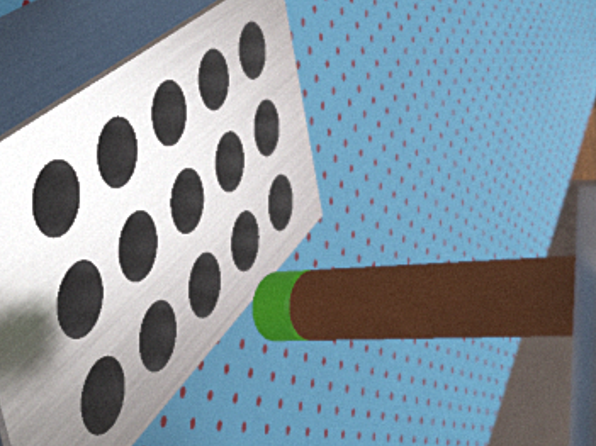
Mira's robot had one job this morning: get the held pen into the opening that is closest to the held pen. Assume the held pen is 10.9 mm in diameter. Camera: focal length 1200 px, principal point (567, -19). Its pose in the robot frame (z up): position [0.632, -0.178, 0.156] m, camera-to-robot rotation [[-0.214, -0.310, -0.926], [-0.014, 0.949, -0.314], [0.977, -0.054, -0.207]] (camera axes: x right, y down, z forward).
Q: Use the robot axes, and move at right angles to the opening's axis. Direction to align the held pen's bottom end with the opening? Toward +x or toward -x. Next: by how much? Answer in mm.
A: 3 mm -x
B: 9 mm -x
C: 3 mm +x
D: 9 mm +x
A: A

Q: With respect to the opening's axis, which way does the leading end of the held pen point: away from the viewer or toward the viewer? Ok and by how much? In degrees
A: away, 18 degrees

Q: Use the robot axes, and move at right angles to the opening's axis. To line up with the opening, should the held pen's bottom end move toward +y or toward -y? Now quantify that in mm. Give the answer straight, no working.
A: +y, 5 mm

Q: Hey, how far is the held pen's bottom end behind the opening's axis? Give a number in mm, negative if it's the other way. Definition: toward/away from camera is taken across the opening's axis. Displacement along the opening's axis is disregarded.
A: -3

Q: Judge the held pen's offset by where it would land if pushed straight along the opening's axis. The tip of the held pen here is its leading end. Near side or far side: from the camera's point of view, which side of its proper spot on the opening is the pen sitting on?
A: Near side

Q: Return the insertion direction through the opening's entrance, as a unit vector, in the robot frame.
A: [0.00, 0.00, -1.00]

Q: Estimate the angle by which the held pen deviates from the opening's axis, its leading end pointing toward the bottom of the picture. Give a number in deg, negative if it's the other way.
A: +1

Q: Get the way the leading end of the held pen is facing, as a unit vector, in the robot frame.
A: [-0.31, 0.01, -0.95]

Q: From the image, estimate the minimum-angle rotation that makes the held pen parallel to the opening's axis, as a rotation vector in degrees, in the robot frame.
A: [-1, -18, 0]
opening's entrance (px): (158, 335)
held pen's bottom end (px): (271, 306)
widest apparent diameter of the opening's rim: 73 px
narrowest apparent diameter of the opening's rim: 37 px
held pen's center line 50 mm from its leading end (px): (536, 296)
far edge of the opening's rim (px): (176, 335)
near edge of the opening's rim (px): (139, 336)
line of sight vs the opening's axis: 60 degrees
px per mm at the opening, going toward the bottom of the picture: 6.3
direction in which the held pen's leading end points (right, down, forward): [-0.86, 0.16, 0.48]
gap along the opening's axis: 22 mm
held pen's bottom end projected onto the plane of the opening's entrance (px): (150, 306)
